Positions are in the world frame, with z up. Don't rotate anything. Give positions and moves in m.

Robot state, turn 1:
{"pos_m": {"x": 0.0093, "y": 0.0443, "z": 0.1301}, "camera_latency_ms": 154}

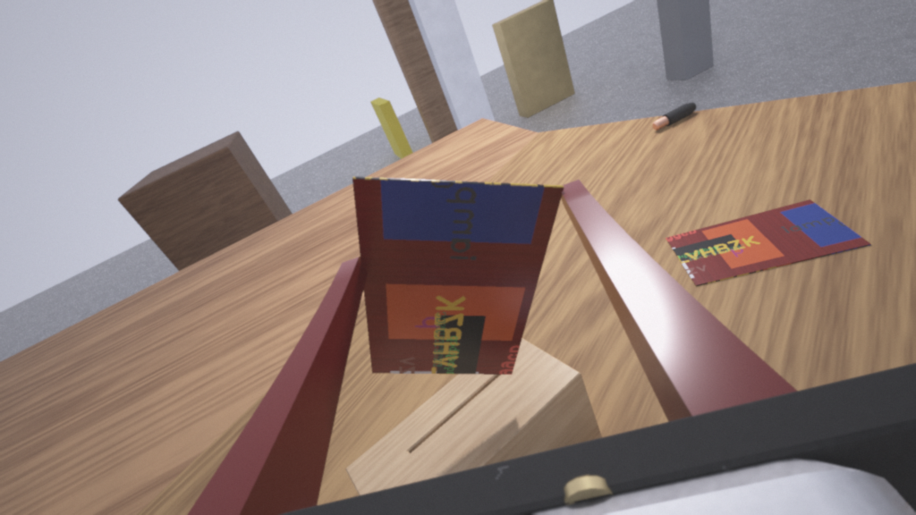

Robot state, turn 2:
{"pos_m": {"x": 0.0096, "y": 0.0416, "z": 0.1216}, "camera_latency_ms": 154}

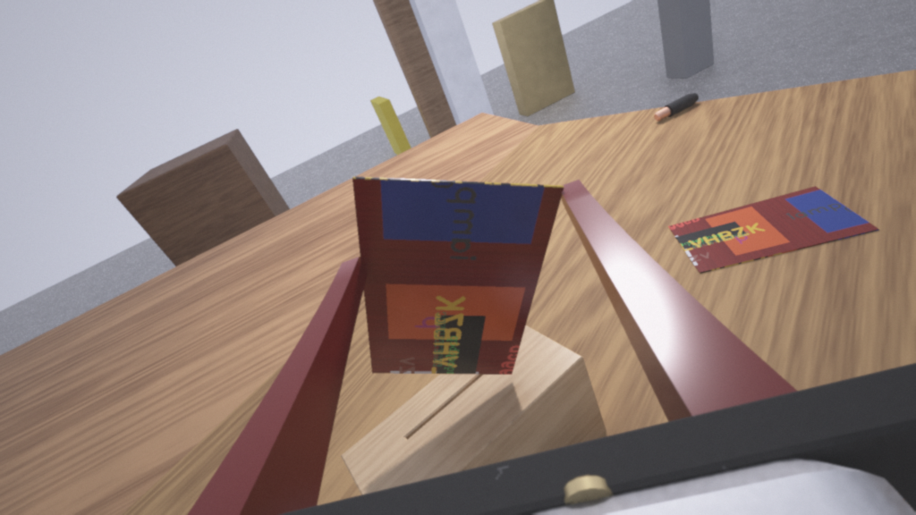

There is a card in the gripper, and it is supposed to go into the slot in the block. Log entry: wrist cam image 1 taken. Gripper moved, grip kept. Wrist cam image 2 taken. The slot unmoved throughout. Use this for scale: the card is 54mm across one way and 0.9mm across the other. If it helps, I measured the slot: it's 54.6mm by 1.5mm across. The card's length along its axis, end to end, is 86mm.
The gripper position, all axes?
{"x": 0.0096, "y": 0.0416, "z": 0.1216}
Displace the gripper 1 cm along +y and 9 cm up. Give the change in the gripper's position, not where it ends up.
{"x": 0.0000, "y": 0.0100, "z": 0.0900}
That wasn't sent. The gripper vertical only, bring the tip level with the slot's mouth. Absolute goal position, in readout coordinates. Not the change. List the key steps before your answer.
Now at {"x": 0.0096, "y": 0.0416, "z": 0.1216}
Move by {"x": 0.0000, "y": 0.0000, "z": -0.0134}
x: 0.0096 + 0.0000 = 0.0096
y: 0.0416 + 0.0000 = 0.0416
z: 0.1216 - 0.0134 = 0.1082
So: {"x": 0.0096, "y": 0.0416, "z": 0.1082}
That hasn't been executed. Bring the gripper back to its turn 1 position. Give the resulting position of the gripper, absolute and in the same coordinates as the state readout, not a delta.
{"x": 0.0093, "y": 0.0443, "z": 0.1301}
